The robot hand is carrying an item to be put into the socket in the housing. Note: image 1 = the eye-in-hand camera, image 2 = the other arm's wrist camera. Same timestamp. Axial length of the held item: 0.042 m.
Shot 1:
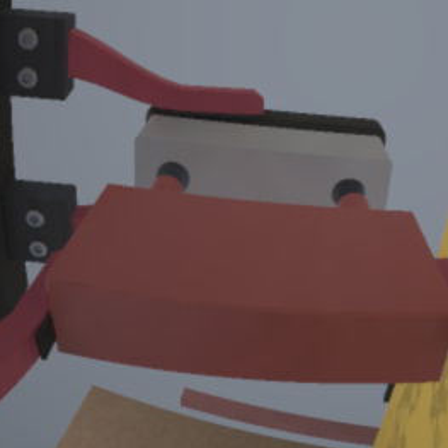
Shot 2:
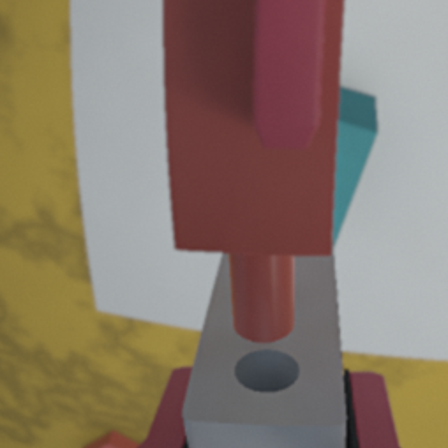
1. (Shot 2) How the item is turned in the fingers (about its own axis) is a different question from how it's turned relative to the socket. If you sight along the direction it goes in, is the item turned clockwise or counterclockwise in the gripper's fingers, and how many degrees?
Clockwise, 5 degrees
